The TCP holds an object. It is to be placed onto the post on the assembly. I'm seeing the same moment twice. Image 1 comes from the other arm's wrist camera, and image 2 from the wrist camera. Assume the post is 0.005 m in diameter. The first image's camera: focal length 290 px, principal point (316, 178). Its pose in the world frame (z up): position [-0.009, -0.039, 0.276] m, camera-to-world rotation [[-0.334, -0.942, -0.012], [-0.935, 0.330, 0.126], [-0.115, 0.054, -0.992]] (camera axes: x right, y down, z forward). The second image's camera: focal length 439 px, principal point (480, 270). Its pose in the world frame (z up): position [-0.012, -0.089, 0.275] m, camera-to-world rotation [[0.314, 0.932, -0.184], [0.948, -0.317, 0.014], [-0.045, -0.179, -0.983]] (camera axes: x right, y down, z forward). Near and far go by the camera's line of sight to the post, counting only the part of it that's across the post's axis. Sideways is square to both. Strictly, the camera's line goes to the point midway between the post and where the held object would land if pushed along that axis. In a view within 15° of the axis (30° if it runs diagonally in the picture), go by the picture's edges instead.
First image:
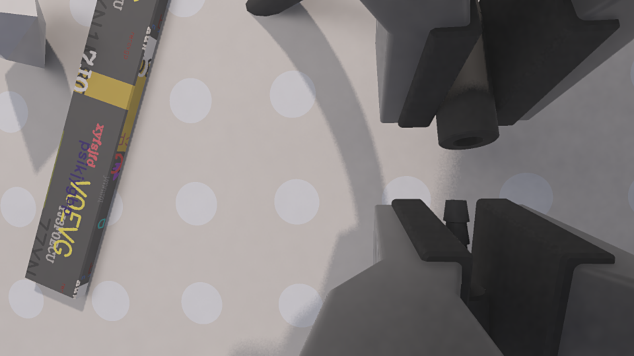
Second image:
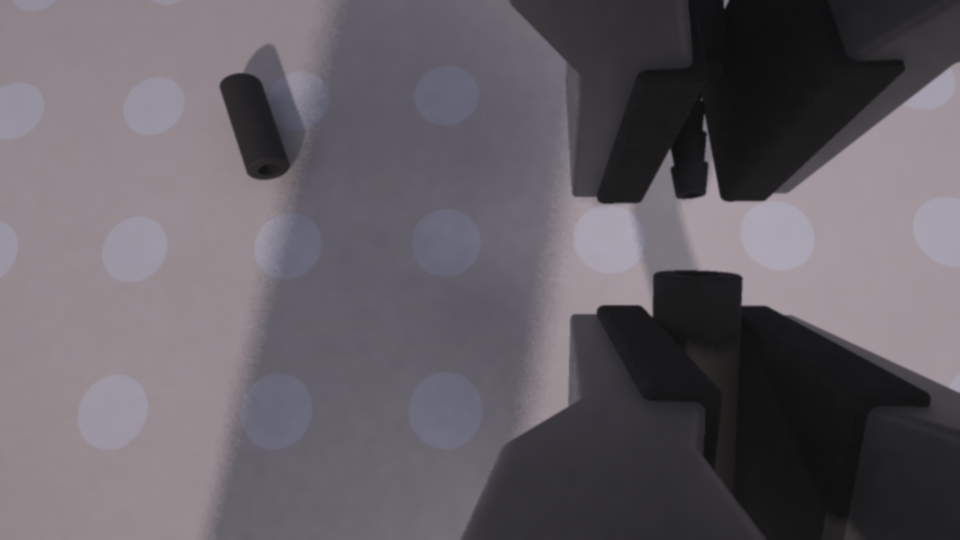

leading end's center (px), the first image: (467, 141)
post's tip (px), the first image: (455, 200)
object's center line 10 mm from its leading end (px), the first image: (462, 95)
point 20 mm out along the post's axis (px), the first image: (454, 103)
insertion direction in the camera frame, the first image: [0.01, 1.00, 0.00]
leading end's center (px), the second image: (696, 273)
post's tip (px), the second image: (690, 195)
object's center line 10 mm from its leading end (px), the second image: (693, 347)
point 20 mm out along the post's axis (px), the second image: (698, 337)
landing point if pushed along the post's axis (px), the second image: (691, 188)
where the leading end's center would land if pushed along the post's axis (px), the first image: (468, 201)

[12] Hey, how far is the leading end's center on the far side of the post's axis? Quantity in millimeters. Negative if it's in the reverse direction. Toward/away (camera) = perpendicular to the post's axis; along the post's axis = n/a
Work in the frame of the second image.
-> -3.4

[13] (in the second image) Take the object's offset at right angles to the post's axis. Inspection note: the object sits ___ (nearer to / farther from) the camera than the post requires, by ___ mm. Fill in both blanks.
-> Nearer to, 3.4 mm

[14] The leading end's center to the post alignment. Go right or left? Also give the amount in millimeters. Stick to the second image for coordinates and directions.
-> 0.2 mm left

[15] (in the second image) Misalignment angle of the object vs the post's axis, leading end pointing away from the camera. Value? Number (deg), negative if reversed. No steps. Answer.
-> -12

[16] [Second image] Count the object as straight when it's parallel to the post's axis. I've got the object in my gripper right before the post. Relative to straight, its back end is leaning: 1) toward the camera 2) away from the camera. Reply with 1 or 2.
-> 2

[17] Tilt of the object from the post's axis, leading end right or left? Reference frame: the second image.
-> right

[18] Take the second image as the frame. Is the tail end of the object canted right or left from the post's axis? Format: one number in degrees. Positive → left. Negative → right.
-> 4

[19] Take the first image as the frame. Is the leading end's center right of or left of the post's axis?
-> right

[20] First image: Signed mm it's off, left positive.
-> -2.2 mm
